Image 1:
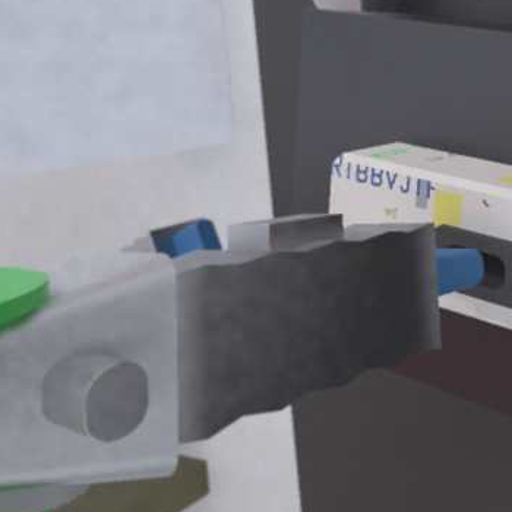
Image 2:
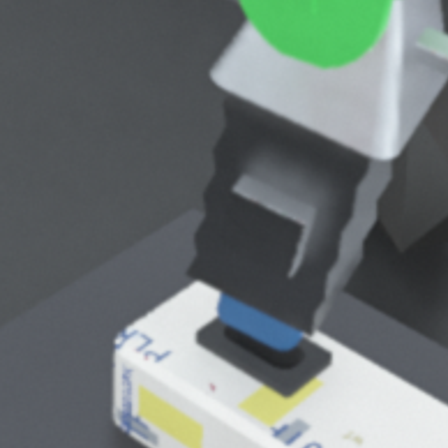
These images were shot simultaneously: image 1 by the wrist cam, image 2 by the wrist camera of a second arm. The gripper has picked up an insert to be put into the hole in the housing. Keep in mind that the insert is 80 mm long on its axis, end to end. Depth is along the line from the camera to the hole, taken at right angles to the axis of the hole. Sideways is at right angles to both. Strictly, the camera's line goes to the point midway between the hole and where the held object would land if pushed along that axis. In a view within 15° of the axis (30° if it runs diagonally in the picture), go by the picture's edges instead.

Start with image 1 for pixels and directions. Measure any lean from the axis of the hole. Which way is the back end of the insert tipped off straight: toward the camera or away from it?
The back end is tipped away from the camera.
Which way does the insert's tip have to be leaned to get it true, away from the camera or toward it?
Away
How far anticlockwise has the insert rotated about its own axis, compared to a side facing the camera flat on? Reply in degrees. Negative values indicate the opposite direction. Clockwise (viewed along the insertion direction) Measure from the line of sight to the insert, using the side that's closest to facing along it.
-11
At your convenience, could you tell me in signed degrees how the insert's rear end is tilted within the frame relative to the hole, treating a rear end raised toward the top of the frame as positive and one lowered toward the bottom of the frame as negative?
+9°
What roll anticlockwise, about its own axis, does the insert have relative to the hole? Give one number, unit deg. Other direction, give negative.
15
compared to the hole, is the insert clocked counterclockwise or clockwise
counterclockwise
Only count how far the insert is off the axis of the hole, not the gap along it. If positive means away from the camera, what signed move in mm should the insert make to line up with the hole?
+1 mm
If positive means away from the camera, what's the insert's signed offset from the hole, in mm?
-1 mm
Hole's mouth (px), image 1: (473,266)
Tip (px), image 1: (457,265)
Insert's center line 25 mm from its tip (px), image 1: (349,294)
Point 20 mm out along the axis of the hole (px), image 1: (410,299)
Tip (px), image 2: (258,322)
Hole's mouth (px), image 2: (263,343)
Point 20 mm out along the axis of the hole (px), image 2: (273,256)
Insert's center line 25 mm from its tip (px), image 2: (286,227)
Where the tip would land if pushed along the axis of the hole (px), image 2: (256,348)
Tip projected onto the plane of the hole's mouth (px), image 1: (474,257)
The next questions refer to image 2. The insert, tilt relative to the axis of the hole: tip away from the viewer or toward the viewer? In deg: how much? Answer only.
9° away
